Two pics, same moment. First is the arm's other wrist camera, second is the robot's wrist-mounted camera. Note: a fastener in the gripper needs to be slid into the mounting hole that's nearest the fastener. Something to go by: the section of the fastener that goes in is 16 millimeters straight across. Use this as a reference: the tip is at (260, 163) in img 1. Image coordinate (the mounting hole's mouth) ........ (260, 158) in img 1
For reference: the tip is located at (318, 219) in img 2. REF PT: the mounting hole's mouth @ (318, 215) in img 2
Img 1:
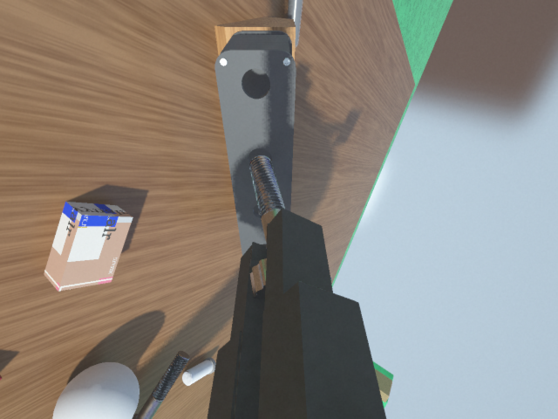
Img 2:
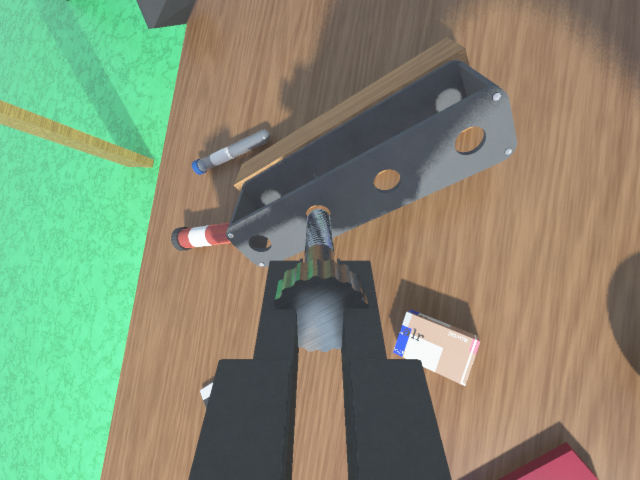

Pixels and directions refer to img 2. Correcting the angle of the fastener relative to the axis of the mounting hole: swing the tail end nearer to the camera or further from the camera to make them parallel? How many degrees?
15 degrees further
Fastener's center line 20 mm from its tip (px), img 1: (265, 183)
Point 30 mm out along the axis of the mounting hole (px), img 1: (257, 184)
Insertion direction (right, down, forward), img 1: [0.00, -0.67, 0.74]
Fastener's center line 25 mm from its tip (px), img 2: (319, 236)
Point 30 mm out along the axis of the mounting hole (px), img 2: (318, 245)
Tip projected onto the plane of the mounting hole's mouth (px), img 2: (318, 214)
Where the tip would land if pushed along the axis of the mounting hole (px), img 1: (260, 159)
